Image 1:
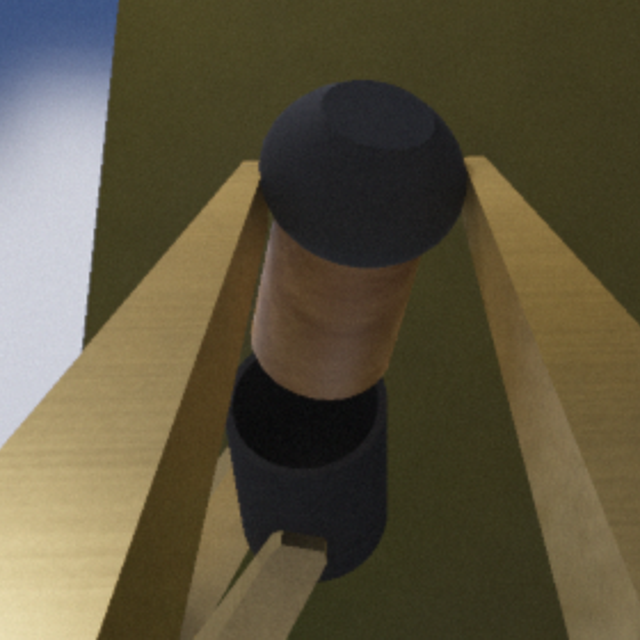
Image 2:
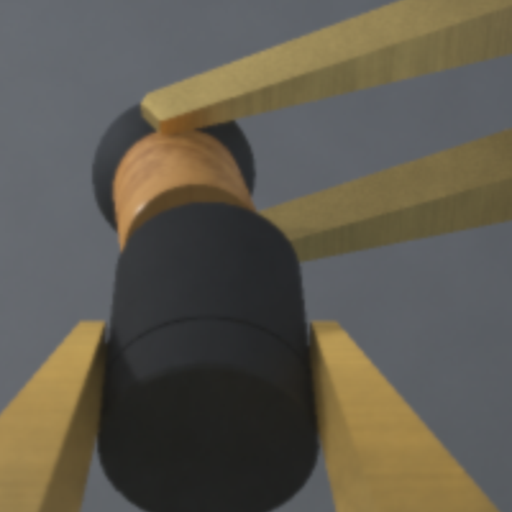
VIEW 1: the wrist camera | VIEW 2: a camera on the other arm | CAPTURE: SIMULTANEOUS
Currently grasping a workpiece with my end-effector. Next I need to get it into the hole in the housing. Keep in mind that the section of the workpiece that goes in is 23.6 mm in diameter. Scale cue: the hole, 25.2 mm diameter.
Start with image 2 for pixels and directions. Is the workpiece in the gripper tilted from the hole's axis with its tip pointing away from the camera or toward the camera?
toward
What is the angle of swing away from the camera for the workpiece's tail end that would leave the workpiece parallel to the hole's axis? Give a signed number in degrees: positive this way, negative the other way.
-12
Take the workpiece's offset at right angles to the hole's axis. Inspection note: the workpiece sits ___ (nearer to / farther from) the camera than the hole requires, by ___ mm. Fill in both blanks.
Farther from, 3.0 mm
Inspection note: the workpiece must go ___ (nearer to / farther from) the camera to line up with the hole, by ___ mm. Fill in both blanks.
Nearer to, 3.0 mm
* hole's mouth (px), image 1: (305, 401)
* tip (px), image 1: (320, 344)
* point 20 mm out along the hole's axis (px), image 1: (299, 329)
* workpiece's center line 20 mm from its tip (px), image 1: (342, 256)
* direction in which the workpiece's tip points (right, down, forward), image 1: [-0.20, 0.83, 0.52]
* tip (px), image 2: (193, 249)
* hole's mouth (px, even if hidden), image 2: (208, 280)
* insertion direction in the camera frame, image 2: [0.00, 0.54, -0.84]
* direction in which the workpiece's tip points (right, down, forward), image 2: [0.11, 0.35, -0.93]
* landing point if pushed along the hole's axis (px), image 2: (193, 295)
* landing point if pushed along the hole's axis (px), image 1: (323, 389)
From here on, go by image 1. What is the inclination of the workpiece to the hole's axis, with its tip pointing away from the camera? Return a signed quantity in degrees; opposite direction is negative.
-6
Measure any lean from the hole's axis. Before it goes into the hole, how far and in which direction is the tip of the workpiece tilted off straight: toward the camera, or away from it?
6° toward the camera
